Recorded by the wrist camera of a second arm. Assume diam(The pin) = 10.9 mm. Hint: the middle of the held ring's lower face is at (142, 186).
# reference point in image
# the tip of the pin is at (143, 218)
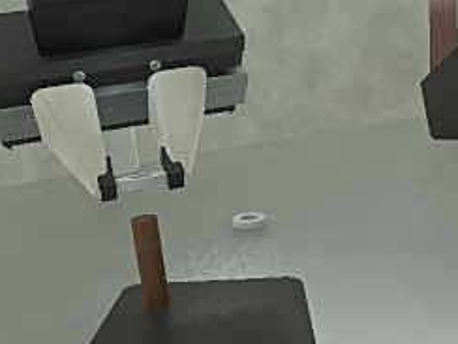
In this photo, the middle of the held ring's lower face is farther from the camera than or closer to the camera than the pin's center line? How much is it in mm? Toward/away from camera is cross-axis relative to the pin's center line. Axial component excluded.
Unclear from this view: probably between 3 mm closer and 10 mm farther. I'd look again from closer, or from another side.
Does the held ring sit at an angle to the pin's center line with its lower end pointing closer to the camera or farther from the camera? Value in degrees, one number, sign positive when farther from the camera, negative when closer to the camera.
-4.8
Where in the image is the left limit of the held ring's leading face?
(116, 190)
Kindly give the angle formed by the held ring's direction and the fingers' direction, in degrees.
47.6°
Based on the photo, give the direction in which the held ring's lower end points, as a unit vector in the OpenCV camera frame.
[0.15, 0.98, 0.13]
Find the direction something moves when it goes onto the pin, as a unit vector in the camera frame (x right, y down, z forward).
[0.14, 0.97, 0.22]
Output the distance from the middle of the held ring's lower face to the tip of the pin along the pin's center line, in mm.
13 mm
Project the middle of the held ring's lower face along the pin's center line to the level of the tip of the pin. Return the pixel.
(146, 217)
